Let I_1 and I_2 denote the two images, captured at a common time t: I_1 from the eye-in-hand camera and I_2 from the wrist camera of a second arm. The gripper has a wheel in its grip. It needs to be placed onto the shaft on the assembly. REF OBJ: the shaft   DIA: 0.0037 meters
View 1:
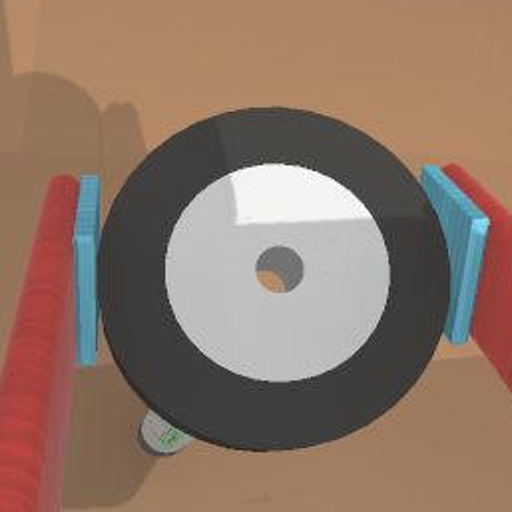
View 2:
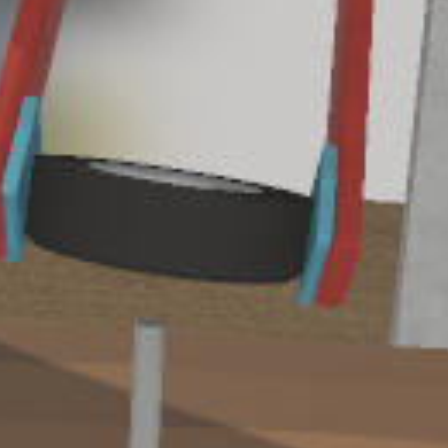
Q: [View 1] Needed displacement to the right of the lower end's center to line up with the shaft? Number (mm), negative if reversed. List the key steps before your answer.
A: Lower end at [263, 291], shaft at [258, 328]
Gap along the axis ≈ 8.9 mm
Pushed straight on, it lands at [245, 315]
Its miss has a component of 12.8 px to the left
Scale that way ≈ 8.64 px/mm
Offset = 12.8 / 8.64 = 1.5 mm
Answer: 1.5

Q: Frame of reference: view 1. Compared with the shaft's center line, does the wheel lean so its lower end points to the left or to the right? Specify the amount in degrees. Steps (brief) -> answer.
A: Lower end at [263, 291]
10 mm back along its center line: [280, 268]
If it were straight, that would be at [288, 258]
The difference has a component of 8.8 px to the left
At about 10.45 px/mm, that's 8.8 / 10.45 = 0.8 mm
Its top leans asin(0.8 / 10) = 5° that way, so its lower end points to the right
Answer: 5 degrees right

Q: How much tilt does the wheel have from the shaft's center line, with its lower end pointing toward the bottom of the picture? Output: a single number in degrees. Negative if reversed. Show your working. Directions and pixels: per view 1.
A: Lower end at [263, 291]
10 mm back along its center line: [280, 268]
If it were straight, that would be at [288, 258]
The difference has a component of 9.6 px toward the bottom of the picture
At about 10.05 px/mm, that's 9.6 / 10.05 = 1.0 mm
Its top leans asin(1.0 / 10) = 6° that way, so its lower end points toward the top of the picture
Answer: -6

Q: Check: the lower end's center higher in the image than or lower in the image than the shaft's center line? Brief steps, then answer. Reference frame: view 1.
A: Lower end at [263, 291], shaft at [258, 328]
Gap along the axis ≈ 8.9 mm
Pushed straight on, it lands at [245, 315]
Its miss has a component of 13.3 px toward the top of the picture
Scale that way ≈ 8.31 px/mm
Offset = 13.3 / 8.31 = 1.6 mm
Answer: higher

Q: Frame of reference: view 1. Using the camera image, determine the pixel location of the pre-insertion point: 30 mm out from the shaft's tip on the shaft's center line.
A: [343, 227]

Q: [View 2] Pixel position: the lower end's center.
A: [164, 256]

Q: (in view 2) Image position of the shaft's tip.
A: [150, 323]

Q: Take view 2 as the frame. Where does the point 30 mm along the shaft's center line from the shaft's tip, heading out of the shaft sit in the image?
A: [161, 77]

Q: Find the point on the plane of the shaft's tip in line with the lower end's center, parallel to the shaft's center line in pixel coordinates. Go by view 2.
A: [161, 327]

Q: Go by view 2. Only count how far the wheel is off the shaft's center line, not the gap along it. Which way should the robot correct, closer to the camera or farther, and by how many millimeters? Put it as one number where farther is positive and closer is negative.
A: +1.7 mm

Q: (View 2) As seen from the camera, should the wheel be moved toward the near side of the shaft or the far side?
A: far

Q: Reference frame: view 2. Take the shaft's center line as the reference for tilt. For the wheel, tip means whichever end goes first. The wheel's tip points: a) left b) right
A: a

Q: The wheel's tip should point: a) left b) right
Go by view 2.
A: b
